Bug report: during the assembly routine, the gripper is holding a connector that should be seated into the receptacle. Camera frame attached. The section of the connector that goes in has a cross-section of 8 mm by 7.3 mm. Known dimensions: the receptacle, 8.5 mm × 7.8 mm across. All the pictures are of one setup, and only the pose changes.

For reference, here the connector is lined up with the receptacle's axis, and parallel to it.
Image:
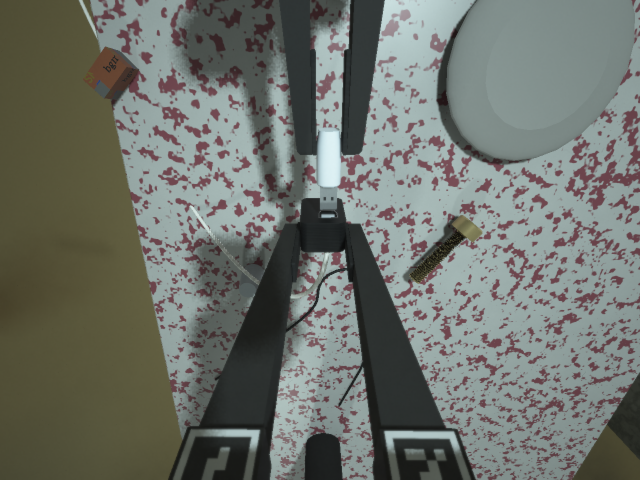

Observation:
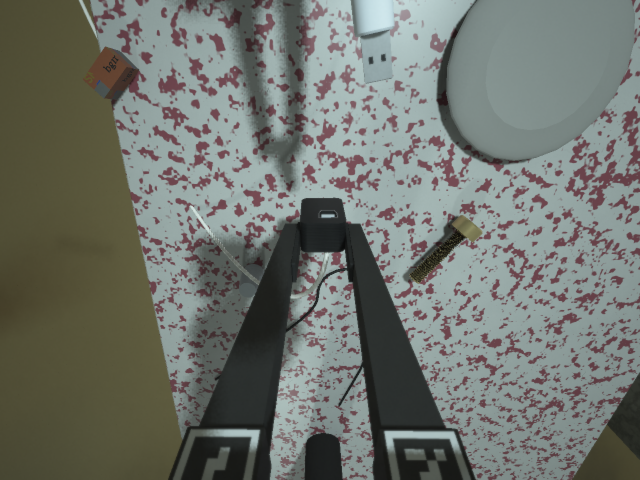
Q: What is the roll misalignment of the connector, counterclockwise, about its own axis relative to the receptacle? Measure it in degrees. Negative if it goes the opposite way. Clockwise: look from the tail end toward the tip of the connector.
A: -6

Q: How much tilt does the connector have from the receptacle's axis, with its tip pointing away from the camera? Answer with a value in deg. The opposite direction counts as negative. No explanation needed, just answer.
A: 2

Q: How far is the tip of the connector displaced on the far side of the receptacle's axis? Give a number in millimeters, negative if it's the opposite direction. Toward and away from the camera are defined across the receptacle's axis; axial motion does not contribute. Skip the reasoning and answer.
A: -29

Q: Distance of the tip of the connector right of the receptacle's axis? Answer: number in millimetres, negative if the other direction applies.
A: 17

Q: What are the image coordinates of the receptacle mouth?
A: [327, 213]

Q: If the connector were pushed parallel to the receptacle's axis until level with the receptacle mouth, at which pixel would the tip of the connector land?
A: [363, 246]

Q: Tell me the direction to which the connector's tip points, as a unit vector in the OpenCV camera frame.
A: [0.19, 0.83, 0.53]

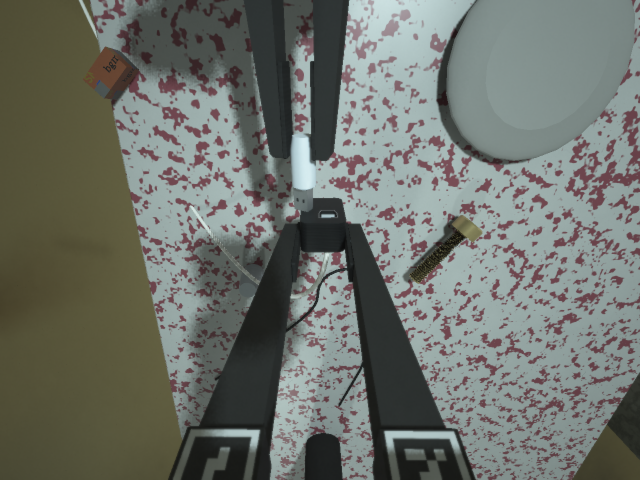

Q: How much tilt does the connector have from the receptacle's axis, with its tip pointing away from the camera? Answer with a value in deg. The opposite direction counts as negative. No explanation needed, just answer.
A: 0

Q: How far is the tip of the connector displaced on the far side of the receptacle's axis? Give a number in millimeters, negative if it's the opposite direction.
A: 6

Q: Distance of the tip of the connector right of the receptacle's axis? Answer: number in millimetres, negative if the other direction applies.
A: -12

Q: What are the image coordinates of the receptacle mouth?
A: [327, 213]

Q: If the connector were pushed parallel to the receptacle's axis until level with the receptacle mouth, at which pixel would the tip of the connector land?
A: [304, 208]

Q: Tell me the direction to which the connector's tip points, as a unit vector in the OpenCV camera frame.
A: [0.00, 0.86, 0.51]

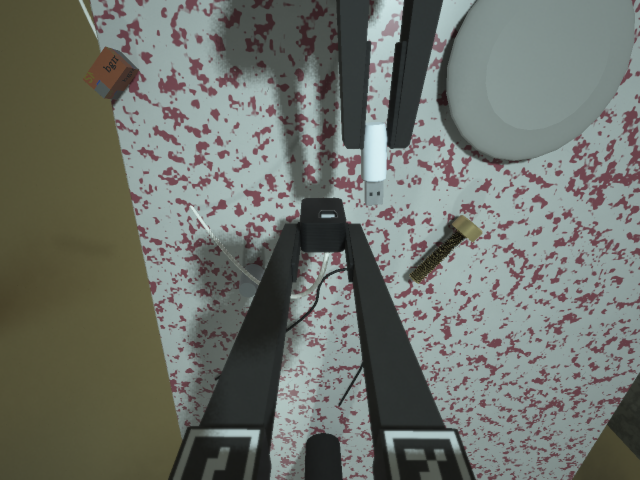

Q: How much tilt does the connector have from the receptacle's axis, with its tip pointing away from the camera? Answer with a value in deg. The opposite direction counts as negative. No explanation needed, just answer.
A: -2

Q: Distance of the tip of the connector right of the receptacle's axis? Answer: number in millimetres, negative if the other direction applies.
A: 22

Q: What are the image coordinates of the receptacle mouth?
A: [327, 213]

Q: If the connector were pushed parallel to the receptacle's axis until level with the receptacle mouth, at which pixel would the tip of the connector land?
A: [372, 213]

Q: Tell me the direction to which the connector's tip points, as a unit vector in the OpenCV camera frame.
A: [0.07, 0.87, 0.48]

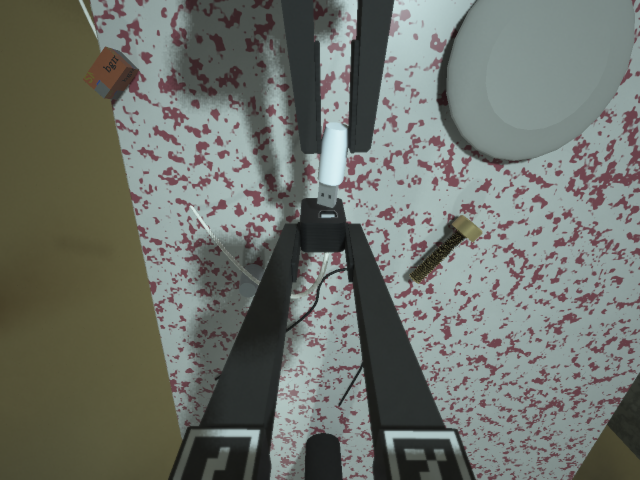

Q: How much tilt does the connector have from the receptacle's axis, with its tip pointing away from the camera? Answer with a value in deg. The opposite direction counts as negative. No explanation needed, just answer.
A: 7

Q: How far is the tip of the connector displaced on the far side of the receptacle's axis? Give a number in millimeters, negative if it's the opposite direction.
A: -2

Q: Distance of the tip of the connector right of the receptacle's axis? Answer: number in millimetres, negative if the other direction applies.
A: 0

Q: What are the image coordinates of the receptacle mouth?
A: [327, 213]

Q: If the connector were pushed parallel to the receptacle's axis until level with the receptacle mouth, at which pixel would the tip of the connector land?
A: [327, 215]

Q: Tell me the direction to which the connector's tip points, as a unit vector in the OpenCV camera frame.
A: [-0.09, 0.78, 0.62]

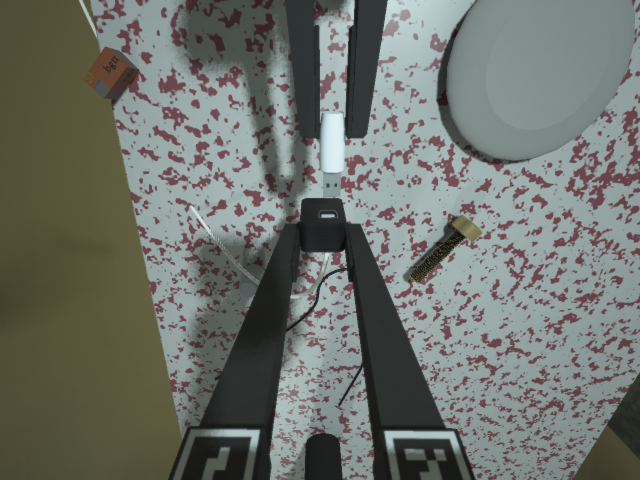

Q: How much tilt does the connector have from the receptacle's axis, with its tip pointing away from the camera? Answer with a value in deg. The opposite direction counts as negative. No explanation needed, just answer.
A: 0

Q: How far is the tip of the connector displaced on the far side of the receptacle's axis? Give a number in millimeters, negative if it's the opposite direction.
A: -1

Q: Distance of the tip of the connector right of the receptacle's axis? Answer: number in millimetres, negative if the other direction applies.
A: 1

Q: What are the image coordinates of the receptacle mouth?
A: [327, 213]

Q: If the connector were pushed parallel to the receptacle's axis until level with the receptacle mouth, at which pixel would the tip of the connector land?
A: [330, 214]

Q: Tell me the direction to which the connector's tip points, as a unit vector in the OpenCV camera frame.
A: [0.00, 0.86, 0.51]

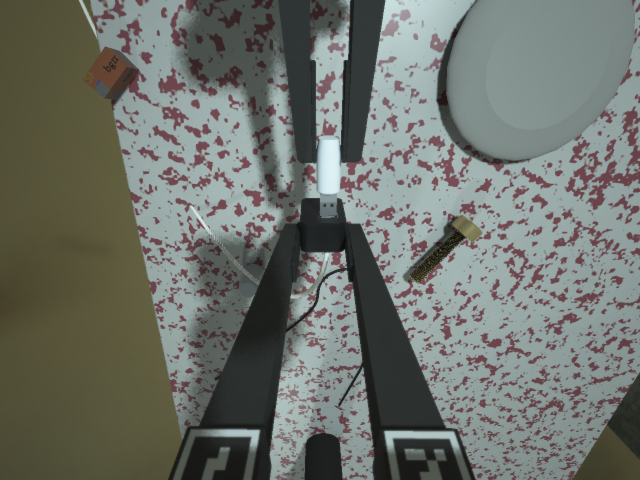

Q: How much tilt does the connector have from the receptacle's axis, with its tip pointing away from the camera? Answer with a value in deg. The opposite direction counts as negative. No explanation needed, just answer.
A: 0

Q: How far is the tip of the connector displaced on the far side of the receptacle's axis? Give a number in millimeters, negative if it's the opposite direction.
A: 0

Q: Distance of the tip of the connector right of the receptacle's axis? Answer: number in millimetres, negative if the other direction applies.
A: 0

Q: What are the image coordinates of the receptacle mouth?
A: [327, 213]

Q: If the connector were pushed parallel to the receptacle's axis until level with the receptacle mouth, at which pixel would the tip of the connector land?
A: [327, 213]

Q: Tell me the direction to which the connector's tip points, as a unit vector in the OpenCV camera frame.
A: [0.00, 0.86, 0.51]

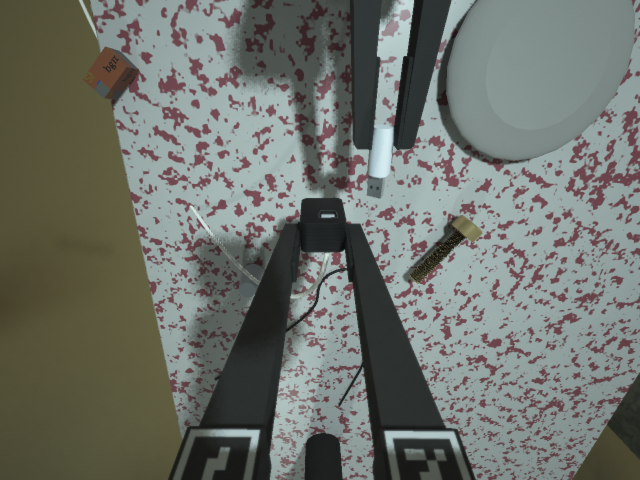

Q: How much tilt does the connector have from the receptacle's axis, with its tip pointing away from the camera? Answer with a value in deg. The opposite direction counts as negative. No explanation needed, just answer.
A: 3

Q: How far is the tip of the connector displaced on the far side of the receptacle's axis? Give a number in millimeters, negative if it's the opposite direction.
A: 23

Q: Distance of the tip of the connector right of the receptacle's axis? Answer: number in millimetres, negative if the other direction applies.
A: 24

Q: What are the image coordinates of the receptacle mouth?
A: [327, 213]

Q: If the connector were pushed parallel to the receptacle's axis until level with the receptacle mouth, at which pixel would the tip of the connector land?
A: [375, 198]

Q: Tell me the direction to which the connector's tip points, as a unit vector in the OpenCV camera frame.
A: [0.00, 0.83, 0.56]
